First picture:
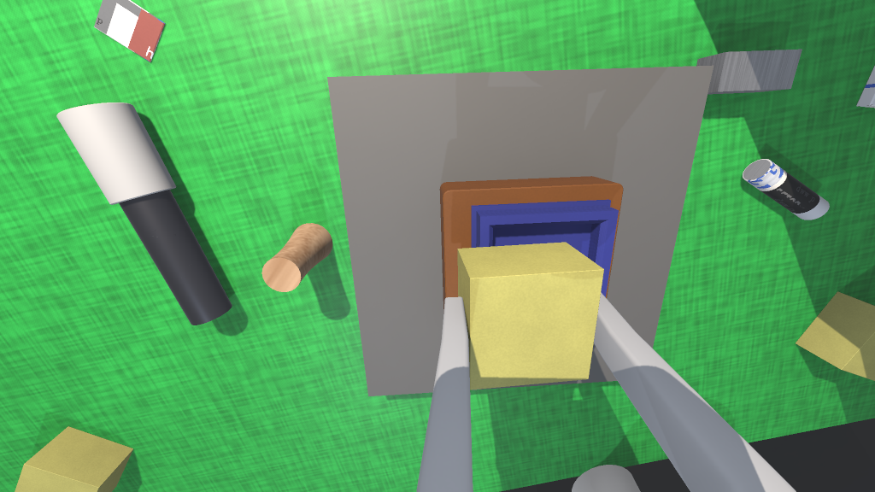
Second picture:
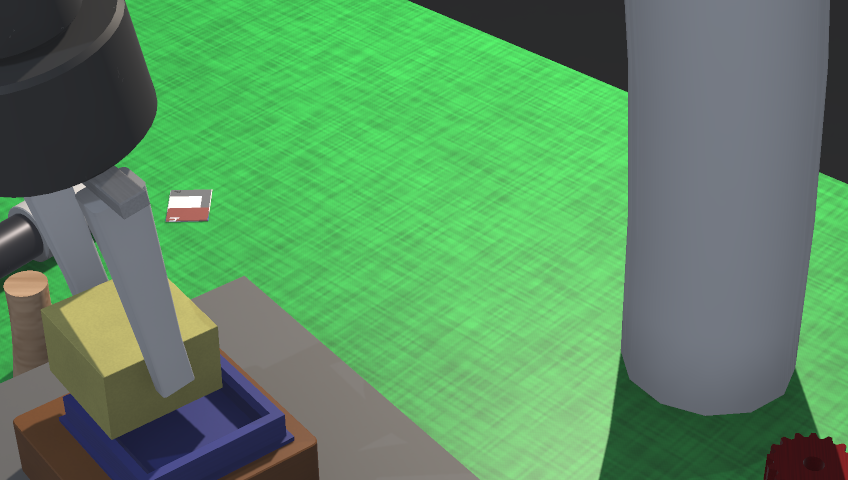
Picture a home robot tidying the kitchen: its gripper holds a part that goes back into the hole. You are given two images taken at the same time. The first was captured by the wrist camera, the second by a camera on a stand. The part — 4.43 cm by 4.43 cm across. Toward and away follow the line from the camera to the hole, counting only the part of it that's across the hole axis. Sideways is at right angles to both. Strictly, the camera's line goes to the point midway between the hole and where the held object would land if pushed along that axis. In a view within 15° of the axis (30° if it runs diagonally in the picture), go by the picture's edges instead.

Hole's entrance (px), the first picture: [544, 277]
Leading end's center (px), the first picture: [510, 294]
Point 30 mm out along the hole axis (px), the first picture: [575, 313]
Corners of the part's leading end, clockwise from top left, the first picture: [457, 248], [565, 241], [556, 335], [458, 342]
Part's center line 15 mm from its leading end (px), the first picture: [521, 312]
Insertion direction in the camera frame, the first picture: [-0.05, -0.33, 0.94]
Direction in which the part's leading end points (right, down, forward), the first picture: [-0.08, -0.33, 0.94]
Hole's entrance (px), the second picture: [172, 405]
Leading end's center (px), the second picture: [135, 379]
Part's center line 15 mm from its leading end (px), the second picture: [132, 347]
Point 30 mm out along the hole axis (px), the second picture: [164, 339]
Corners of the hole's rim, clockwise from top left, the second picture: [84, 398], [194, 348], [262, 412], [149, 468]
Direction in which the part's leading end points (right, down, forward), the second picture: [-0.01, 0.80, 0.60]
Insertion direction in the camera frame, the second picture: [0.01, 0.81, 0.58]
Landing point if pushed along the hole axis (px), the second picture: [137, 388]
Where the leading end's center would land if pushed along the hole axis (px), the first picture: [507, 290]

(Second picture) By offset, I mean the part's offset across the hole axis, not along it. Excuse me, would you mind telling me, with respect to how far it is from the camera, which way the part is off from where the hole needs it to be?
Too far from the camera

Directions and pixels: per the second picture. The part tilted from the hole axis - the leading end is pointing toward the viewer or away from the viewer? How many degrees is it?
2° away

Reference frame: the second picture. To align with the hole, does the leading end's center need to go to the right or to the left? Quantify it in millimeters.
12 mm right

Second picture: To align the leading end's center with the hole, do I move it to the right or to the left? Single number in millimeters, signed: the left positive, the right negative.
-12

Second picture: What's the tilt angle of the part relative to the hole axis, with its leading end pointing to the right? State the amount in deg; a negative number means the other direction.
-1

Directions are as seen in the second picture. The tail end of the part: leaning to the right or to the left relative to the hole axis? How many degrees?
1° right
